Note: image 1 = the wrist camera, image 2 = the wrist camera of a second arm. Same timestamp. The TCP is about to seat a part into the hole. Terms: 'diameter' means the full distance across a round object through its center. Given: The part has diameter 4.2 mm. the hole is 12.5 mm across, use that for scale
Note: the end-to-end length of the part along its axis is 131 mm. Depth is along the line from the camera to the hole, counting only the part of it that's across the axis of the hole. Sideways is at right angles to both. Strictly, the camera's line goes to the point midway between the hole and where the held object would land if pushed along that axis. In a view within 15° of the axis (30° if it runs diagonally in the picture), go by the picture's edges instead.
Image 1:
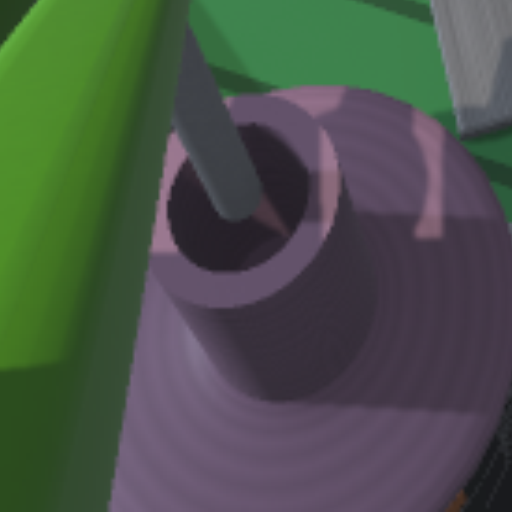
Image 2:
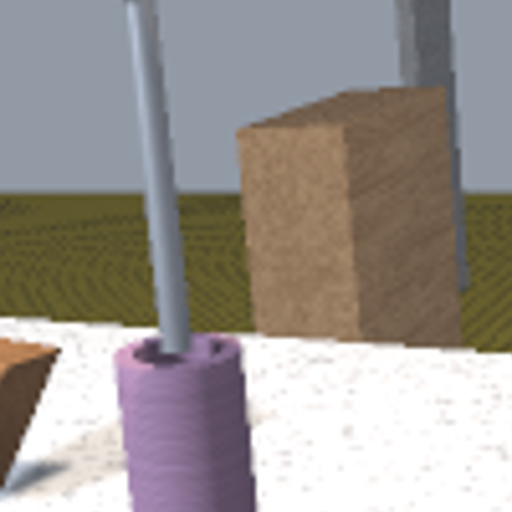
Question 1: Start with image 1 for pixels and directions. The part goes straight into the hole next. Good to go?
Yes. It's lined up and straight, so push it straight in.
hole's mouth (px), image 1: x=238, y=195
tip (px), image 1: x=238, y=195
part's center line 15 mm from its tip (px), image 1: x=207, y=131
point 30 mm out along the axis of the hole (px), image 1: x=170, y=55
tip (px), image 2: x=177, y=349
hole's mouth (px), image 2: x=177, y=350
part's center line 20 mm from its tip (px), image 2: x=161, y=207
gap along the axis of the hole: 0 mm
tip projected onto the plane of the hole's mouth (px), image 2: x=177, y=350
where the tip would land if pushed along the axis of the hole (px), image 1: x=238, y=195
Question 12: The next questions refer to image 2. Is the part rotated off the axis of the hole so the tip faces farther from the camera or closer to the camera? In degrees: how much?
0°
